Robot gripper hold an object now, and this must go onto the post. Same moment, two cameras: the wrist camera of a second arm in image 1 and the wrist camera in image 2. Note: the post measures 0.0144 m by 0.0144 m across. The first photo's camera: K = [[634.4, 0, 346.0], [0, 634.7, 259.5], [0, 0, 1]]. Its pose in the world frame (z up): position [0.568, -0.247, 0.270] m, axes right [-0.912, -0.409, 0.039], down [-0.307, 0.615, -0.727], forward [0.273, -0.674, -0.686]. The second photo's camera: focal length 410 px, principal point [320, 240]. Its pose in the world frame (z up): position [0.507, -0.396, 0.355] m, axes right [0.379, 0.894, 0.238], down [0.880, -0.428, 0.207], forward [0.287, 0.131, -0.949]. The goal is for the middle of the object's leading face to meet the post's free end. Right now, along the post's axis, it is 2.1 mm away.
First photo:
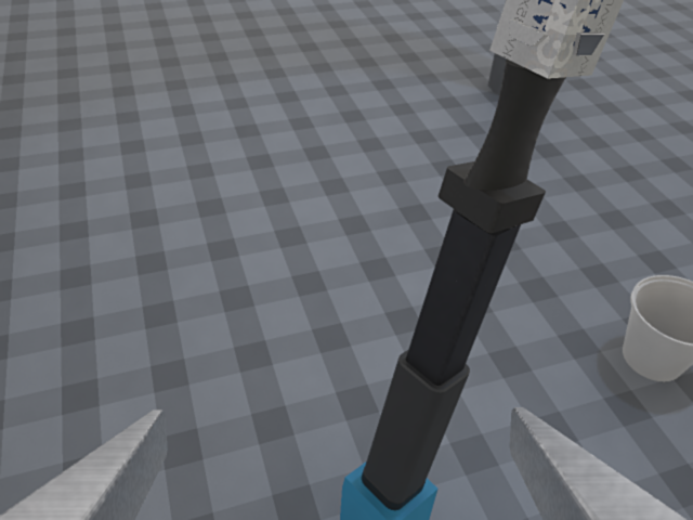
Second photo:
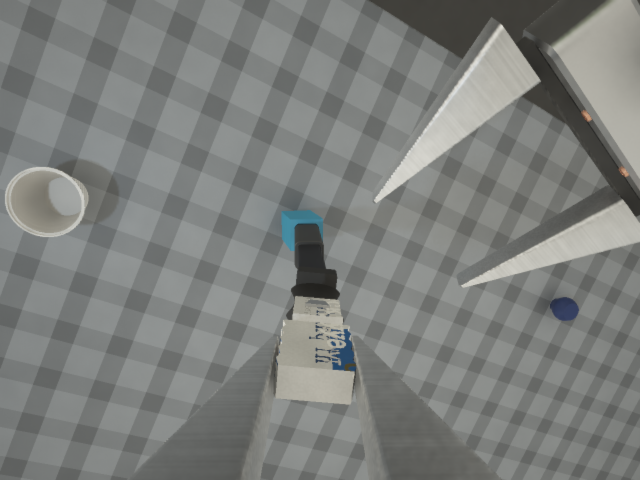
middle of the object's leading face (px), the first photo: [485, 208]
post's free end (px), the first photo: [487, 215]
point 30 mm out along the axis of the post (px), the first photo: [526, 109]
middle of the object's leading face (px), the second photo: [315, 286]
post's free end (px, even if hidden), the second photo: [312, 283]
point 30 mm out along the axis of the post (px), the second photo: [315, 305]
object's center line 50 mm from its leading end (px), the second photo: [315, 329]
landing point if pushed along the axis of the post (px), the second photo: [315, 284]
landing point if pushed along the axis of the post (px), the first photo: [483, 215]
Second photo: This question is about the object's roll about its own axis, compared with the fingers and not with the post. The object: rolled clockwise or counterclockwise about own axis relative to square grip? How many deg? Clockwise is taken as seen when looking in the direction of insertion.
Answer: clockwise, 6°
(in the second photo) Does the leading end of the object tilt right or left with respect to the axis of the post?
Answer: right
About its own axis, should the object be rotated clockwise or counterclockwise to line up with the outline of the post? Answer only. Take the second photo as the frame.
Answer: counterclockwise
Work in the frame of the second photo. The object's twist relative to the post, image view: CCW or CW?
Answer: CW
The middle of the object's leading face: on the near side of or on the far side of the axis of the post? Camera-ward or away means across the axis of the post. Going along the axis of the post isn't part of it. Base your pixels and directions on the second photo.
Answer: far side
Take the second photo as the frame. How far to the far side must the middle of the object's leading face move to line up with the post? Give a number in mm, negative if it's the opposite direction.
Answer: -1
